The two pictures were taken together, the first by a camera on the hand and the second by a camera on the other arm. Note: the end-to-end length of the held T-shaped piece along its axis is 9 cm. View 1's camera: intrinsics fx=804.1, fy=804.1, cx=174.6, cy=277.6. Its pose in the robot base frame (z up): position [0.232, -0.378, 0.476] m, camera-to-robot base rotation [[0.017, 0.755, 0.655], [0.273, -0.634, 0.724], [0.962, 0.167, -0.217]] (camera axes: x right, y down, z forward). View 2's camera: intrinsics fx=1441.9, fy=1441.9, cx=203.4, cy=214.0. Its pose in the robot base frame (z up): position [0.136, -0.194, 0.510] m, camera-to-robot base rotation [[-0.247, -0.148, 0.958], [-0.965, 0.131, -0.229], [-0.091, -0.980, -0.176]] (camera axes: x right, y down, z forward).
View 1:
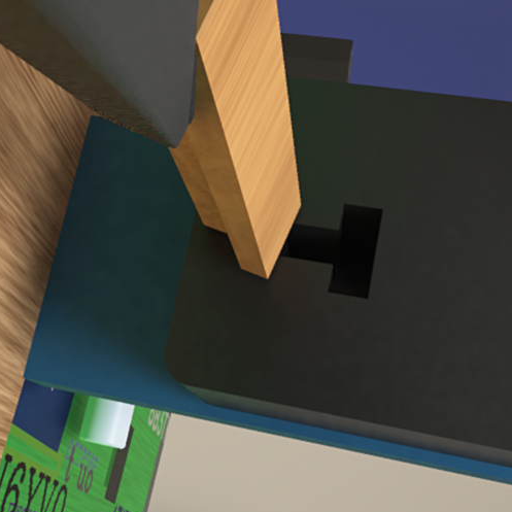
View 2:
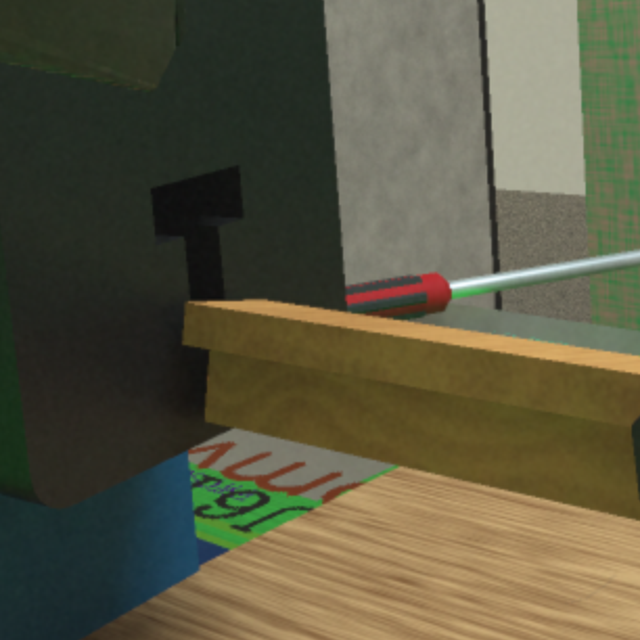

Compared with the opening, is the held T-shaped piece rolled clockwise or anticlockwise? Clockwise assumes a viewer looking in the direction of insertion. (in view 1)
Clockwise
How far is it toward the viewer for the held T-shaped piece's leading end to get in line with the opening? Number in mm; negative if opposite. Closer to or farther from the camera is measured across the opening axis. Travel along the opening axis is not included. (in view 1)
5.9
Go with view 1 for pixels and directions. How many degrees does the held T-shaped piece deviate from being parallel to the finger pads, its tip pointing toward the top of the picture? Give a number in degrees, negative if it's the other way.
-1
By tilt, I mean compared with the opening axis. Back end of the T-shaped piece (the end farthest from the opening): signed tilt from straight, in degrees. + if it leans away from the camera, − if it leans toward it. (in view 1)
2°
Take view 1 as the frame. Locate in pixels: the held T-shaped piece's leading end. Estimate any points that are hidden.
[246, 227]
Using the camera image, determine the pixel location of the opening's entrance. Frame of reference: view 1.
[328, 246]
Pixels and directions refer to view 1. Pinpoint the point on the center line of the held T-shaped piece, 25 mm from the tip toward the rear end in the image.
[231, 182]
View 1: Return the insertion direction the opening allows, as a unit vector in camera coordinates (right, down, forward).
[0.17, 0.25, 0.95]
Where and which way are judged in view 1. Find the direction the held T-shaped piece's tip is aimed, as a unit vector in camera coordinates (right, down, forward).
[0.19, 0.28, 0.94]
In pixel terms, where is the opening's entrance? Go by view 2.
[202, 242]
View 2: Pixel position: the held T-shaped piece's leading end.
[219, 360]
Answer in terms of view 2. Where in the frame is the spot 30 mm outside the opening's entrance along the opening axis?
[372, 255]
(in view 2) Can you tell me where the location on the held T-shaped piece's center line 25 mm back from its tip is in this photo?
[356, 386]
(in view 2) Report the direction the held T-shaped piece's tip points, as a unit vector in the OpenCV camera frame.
[-0.74, -0.08, 0.66]
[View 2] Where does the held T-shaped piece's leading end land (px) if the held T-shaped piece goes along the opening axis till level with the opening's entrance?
[210, 358]
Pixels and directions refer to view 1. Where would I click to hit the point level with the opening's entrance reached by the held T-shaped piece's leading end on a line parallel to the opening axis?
[247, 230]
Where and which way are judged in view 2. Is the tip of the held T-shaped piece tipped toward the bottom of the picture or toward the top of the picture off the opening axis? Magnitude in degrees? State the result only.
Up, 2°
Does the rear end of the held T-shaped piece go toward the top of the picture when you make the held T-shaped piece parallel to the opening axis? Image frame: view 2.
Yes
